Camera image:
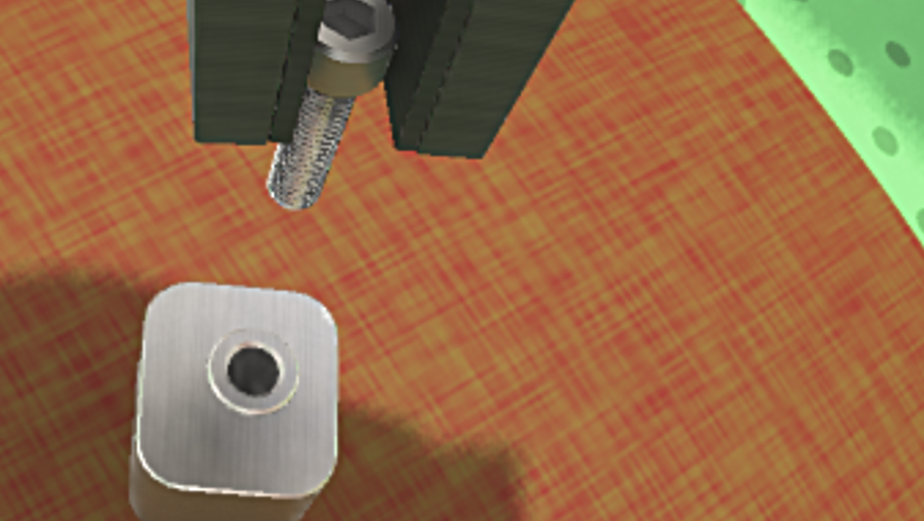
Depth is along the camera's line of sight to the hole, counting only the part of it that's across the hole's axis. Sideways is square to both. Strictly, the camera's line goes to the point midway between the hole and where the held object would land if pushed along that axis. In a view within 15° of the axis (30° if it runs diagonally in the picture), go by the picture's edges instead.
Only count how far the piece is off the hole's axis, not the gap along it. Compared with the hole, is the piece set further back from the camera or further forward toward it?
Further back
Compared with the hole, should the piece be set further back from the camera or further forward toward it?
Further forward
